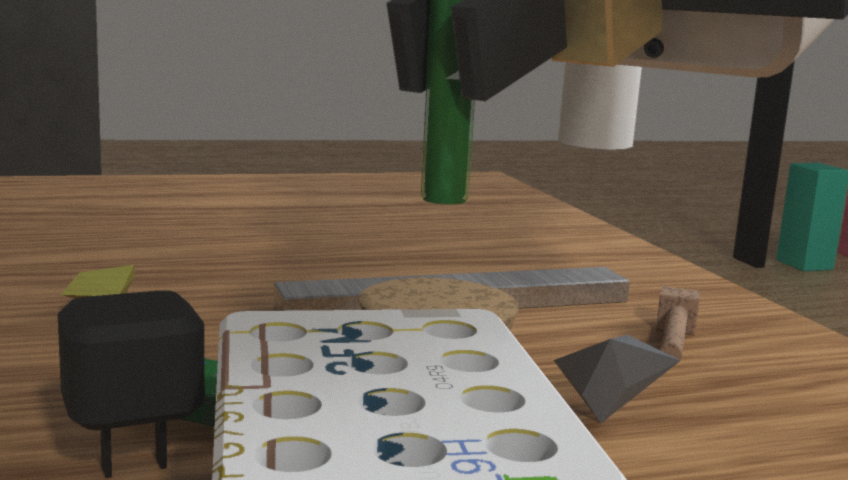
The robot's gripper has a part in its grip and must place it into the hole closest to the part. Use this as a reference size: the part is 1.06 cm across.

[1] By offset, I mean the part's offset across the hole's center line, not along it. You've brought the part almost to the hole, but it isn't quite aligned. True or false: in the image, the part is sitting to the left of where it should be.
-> True
